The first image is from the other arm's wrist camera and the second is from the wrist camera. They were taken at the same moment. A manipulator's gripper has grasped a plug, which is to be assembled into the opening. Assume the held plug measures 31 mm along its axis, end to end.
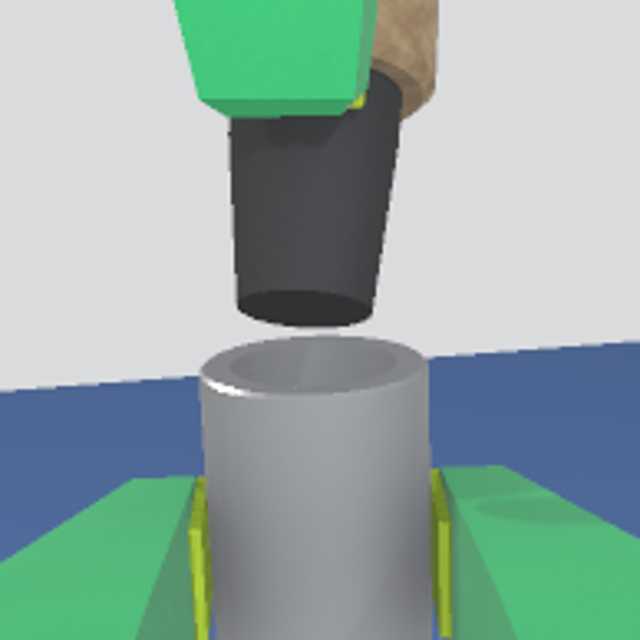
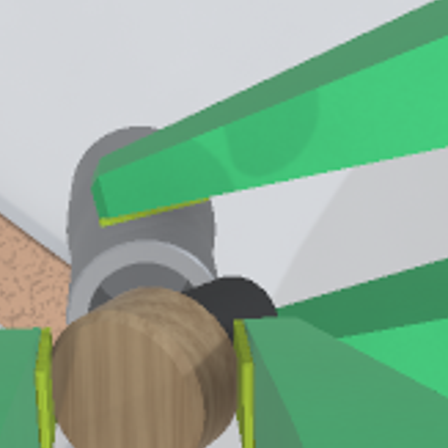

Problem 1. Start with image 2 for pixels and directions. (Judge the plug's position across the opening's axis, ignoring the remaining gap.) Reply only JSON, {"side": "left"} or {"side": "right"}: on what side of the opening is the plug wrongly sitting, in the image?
{"side": "right"}

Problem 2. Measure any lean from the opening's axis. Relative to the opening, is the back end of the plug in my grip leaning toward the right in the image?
No

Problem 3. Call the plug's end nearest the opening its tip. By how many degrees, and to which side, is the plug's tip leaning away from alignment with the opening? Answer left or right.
30 degrees, right

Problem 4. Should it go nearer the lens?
No

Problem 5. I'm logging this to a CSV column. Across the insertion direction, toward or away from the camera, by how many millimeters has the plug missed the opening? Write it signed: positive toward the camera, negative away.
1
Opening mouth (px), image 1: (313, 363)
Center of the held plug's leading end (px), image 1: (304, 309)
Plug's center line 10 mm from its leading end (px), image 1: (310, 196)
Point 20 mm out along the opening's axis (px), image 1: (304, 144)
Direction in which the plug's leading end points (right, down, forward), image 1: [-0.05, 0.99, -0.12]
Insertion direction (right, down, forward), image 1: [0.03, 0.92, 0.39]
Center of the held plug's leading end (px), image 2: (237, 318)
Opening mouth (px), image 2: (145, 318)
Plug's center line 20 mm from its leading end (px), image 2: (163, 369)
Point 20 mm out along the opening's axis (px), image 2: (148, 368)
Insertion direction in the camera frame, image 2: [-0.03, -0.37, 0.93]
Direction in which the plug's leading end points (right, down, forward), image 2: [0.48, -0.35, 0.81]
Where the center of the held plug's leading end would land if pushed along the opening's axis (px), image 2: (233, 300)
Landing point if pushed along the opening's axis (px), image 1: (308, 400)

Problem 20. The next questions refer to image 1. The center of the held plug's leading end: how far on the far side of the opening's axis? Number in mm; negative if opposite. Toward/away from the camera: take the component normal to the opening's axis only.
-12

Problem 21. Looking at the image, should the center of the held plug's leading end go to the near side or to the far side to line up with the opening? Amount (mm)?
12 mm to the far side
